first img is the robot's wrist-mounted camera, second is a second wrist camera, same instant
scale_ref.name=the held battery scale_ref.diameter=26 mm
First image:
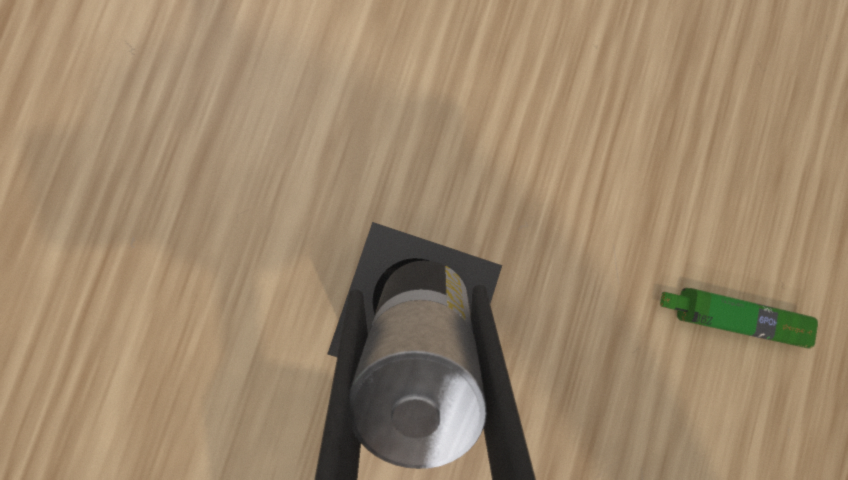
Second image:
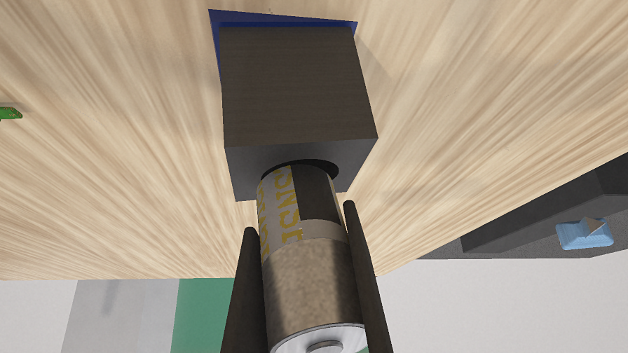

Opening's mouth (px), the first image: (415, 300)
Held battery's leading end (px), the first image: (424, 301)
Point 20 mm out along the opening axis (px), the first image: (419, 307)
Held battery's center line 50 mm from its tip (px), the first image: (416, 414)
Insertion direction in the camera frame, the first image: [-0.08, 0.06, 0.99]
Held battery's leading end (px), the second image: (294, 191)
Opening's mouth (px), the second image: (300, 176)
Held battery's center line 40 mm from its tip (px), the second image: (316, 306)
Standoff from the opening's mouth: 4.8 mm
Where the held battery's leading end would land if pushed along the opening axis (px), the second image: (293, 178)
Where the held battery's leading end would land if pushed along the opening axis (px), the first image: (423, 299)
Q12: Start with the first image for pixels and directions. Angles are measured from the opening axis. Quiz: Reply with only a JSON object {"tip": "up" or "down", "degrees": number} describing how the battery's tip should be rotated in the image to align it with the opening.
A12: {"tip": "down", "degrees": 20}
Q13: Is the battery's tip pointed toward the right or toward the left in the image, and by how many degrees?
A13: Toward the right, 6°
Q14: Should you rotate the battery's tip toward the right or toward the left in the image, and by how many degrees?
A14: Toward the left, 6°
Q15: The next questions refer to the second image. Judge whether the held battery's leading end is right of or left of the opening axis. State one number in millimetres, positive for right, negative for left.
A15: -2.5
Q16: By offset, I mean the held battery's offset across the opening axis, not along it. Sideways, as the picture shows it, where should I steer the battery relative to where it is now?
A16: Further right
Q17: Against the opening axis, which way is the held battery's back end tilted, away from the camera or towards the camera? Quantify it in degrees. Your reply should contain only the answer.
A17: Towards, 21°
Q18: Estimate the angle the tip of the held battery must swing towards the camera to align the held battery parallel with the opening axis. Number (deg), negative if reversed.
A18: 21
